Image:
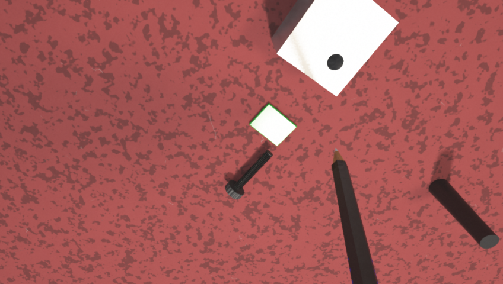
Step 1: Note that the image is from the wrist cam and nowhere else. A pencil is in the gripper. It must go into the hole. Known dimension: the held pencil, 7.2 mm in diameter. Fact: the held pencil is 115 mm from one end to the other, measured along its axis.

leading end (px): [335, 148]
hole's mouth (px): [335, 62]
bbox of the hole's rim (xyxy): [326, 53, 343, 70]
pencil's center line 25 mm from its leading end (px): [341, 176]
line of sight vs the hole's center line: 20 degrees
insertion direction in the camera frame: [-0.01, -0.46, 0.89]
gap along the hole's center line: 18.8 mm
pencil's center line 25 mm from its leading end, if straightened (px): [350, 176]
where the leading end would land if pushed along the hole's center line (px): [327, 132]
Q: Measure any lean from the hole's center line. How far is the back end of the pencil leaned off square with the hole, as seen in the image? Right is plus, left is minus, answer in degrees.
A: -8°
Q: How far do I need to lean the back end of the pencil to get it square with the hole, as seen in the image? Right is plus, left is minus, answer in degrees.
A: 8°
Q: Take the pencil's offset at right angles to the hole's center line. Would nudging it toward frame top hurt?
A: No
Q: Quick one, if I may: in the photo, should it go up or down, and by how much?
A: Up, 37.8 mm
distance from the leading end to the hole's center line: 37.8 mm
